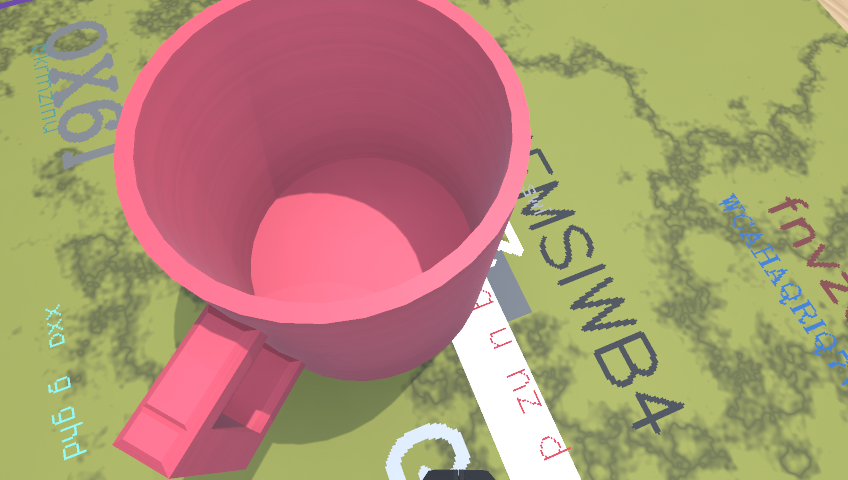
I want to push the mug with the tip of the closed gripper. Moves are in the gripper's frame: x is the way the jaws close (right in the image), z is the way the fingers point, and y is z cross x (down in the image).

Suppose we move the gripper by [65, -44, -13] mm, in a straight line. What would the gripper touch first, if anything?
Nothing

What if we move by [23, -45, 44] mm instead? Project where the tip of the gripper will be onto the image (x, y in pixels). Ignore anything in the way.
[533, 238]
